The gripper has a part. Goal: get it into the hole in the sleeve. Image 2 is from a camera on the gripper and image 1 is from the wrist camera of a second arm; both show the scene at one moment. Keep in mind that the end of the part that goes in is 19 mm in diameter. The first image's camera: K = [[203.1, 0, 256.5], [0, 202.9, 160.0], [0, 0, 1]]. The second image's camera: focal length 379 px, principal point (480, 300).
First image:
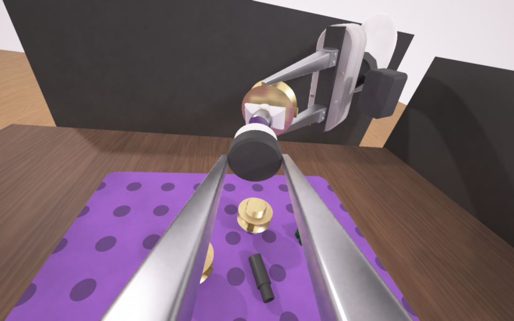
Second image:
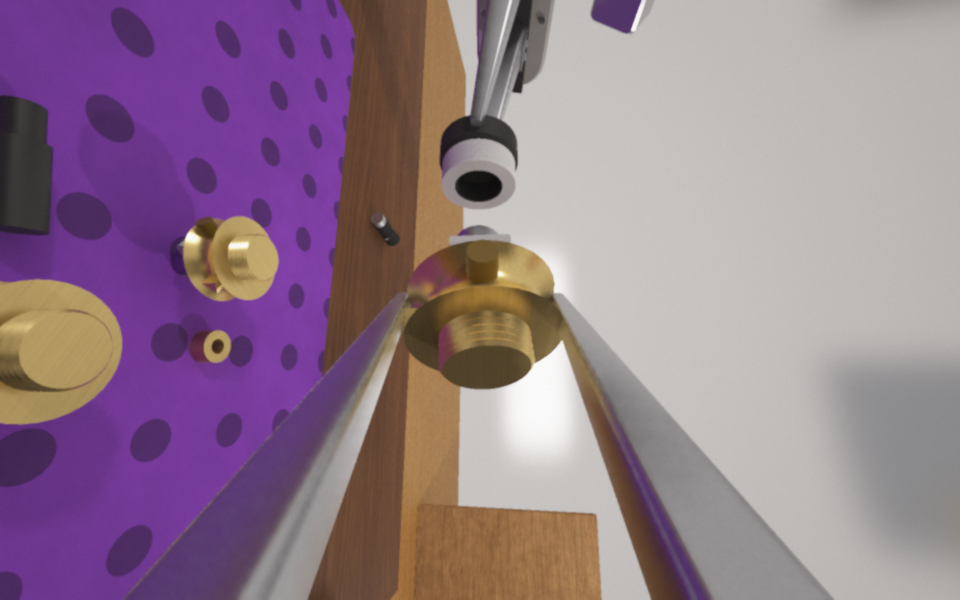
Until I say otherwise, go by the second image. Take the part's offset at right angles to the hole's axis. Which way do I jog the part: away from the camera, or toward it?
away

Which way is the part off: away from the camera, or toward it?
toward

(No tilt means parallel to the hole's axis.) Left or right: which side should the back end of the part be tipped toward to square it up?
Left

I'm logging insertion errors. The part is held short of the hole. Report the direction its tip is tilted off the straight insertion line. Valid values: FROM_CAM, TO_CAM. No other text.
FROM_CAM

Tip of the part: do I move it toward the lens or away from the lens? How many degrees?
Toward the lens, 16°

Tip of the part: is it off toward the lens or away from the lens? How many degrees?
Away from the lens, 16°
